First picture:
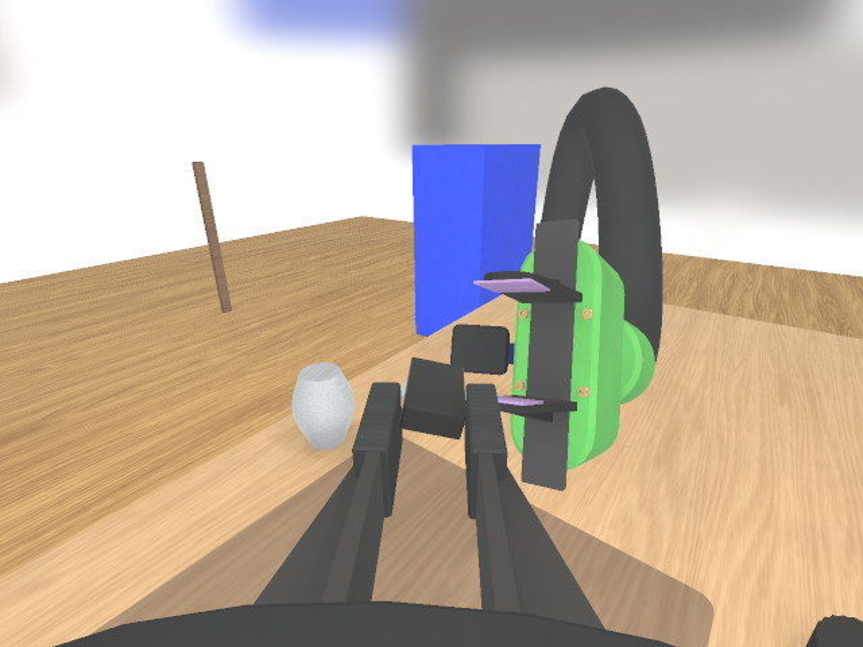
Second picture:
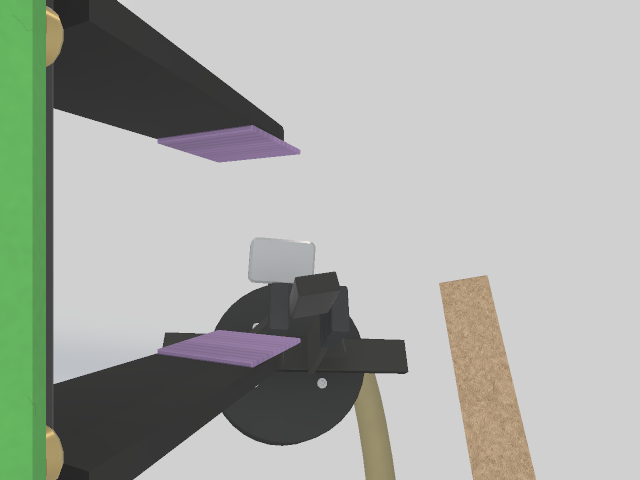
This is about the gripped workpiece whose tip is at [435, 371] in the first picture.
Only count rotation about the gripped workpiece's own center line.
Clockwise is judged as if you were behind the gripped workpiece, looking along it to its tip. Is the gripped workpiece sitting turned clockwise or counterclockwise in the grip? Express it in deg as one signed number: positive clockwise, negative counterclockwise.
+12
